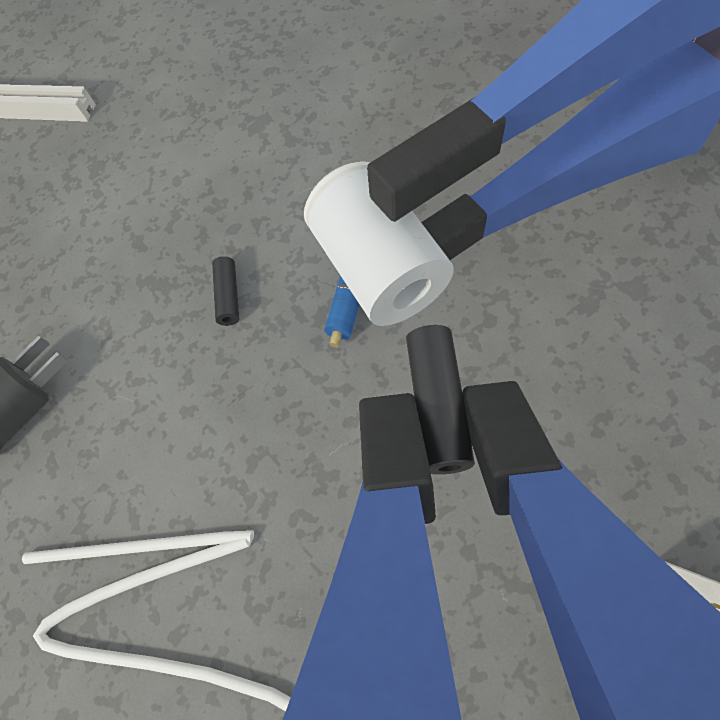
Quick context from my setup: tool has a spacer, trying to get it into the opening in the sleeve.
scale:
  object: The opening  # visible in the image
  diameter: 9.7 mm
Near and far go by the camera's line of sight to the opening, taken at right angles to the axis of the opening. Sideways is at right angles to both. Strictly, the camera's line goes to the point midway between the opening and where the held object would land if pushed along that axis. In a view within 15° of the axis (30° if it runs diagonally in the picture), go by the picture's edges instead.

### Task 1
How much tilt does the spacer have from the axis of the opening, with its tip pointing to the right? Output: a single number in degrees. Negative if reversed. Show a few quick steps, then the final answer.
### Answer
Tip at [428, 335]
20 mm back along its center line: [443, 427]
If it were straight, that would be at [484, 414]
The difference has a component of 40.4 px to the left
At about 5.18 px/mm, that's 40.4 / 5.18 = 7.8 mm
Its tail end leans asin(7.8 / 20) = 23° that way, so its tip points to the right
=> 23

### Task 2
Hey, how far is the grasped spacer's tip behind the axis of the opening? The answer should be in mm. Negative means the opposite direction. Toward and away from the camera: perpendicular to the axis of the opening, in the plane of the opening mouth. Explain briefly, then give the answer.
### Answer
Tip at [428, 335], opening at [412, 294]
Gap along the axis ≈ 11.1 mm
Pushed straight in, it lands at [400, 295]
Its miss has a component of 5.7 px toward the viewer
Scale that way ≈ 1.91 px/mm
Offset = 5.7 / 1.91 = 3.0 mm
=> -3.0

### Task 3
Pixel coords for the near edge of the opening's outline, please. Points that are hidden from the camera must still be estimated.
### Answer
[406, 286]

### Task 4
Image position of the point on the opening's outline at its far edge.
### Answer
[417, 301]

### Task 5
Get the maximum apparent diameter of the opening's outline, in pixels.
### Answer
45

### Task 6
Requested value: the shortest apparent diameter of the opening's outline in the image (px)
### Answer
18

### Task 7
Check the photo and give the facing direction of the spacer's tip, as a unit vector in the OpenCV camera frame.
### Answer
[-0.09, -0.91, 0.41]

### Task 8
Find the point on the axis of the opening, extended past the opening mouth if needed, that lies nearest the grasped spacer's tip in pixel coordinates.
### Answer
[440, 333]
